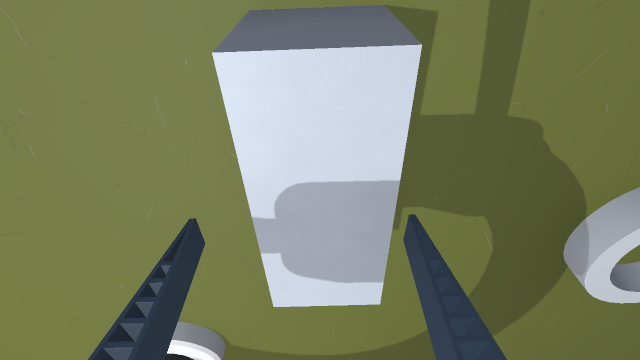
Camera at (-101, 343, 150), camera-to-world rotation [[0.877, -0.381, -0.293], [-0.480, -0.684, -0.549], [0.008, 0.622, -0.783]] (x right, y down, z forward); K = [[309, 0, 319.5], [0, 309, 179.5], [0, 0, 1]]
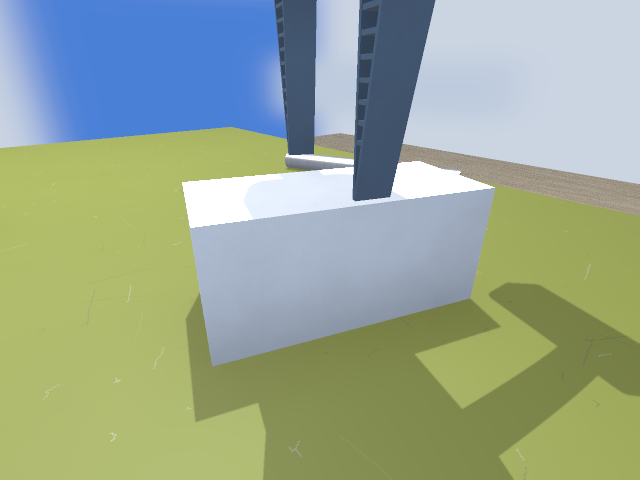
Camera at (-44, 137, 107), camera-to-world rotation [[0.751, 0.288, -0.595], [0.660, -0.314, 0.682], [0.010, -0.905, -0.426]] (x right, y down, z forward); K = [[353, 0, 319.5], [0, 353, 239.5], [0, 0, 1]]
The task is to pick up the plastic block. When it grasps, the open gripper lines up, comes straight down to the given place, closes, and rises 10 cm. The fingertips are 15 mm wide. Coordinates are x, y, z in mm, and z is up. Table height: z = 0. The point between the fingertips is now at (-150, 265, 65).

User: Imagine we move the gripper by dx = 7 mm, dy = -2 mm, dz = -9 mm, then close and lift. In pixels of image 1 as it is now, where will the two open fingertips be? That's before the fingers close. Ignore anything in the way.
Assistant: (222, 213) and (418, 209)

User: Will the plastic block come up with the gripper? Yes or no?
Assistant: Yes

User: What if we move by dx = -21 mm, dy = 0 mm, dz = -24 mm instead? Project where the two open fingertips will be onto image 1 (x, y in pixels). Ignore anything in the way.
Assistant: (181, 208) and (351, 205)

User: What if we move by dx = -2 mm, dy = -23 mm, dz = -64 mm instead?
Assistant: (255, 174) and (391, 172)

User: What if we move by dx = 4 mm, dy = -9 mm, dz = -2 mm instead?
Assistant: (224, 236) and (421, 233)

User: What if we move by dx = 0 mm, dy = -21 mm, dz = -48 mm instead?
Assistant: (251, 189) and (398, 186)
